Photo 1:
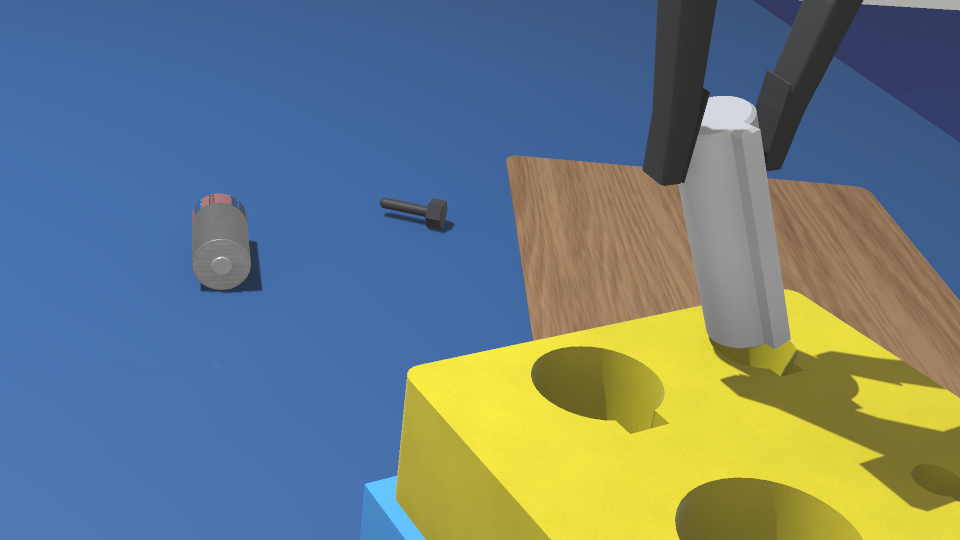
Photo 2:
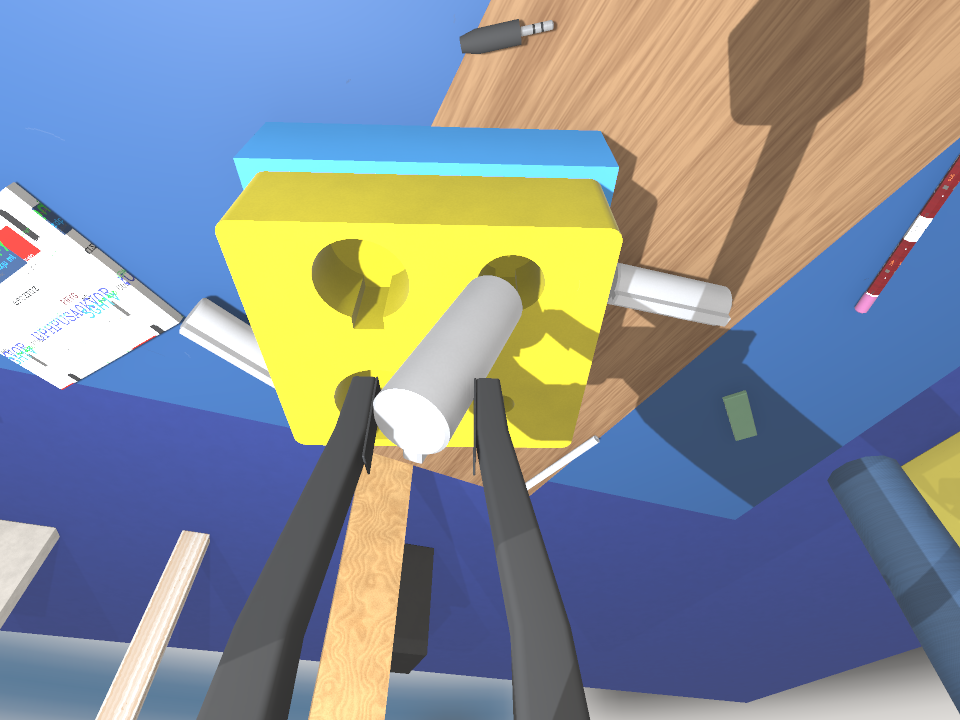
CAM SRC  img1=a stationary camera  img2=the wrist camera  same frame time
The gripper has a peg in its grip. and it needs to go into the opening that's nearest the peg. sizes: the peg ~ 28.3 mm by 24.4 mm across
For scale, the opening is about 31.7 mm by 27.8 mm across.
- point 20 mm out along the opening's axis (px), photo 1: [767, 288]
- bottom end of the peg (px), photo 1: [746, 325]
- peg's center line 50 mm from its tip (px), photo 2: [441, 377]
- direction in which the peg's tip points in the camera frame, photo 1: [0.25, 0.82, 0.52]
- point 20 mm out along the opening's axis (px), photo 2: [513, 315]
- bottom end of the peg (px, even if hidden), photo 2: [493, 302]
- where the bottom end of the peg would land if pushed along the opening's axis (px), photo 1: [740, 351]
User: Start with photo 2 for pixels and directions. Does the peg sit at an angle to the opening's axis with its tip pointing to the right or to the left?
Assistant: right
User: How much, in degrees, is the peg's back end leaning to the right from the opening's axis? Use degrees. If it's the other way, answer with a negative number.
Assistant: -19.9
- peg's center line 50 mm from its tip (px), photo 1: [723, 186]
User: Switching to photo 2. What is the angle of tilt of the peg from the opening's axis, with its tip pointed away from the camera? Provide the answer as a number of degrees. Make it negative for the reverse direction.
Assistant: 8.6
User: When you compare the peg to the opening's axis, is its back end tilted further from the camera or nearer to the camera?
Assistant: nearer
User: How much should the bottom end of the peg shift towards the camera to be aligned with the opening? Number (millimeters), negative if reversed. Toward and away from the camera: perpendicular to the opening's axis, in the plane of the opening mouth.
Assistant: 1.2
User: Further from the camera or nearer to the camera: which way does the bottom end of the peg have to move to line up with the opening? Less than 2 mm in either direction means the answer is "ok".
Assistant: ok
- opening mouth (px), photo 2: [510, 284]
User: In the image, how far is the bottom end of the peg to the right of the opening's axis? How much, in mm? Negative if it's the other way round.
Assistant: -7.3
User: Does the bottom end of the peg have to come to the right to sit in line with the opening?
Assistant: yes
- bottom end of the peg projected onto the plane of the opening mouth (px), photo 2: [492, 288]
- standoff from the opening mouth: 9.3 mm
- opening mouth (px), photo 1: [752, 344]
